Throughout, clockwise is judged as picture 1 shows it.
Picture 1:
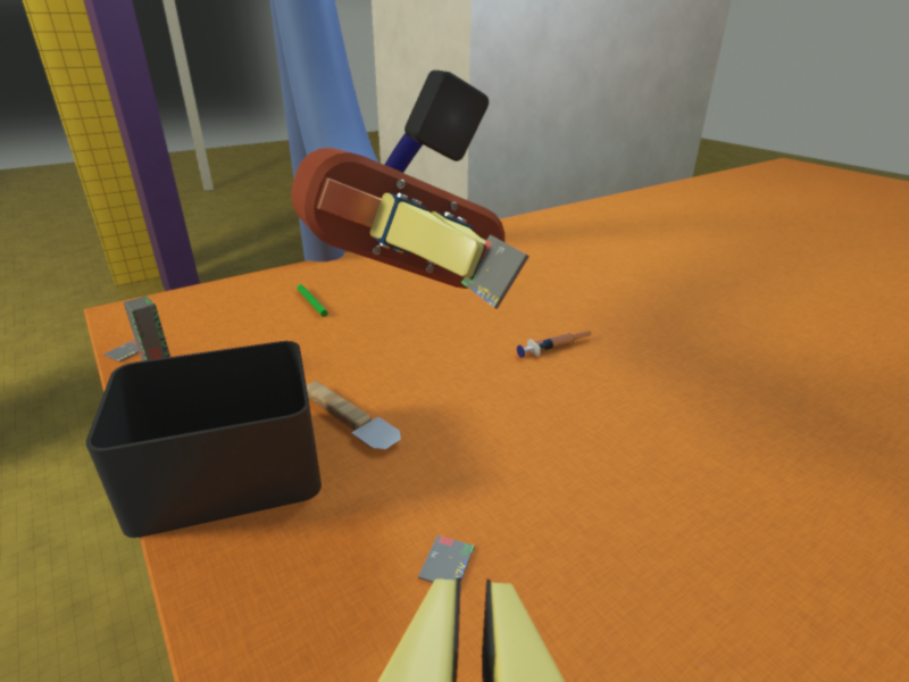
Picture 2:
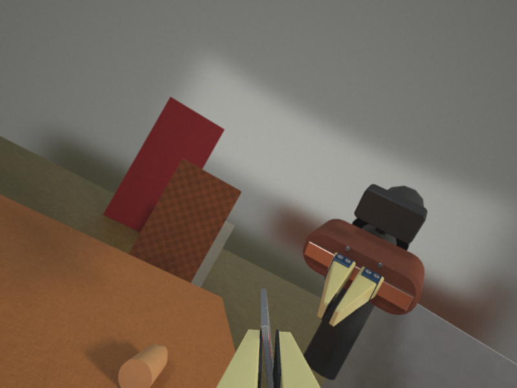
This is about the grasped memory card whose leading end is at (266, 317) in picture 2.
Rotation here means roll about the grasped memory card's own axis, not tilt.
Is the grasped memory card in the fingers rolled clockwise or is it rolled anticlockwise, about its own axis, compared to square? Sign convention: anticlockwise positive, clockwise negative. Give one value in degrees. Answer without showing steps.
-9

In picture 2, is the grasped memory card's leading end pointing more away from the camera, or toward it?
Away
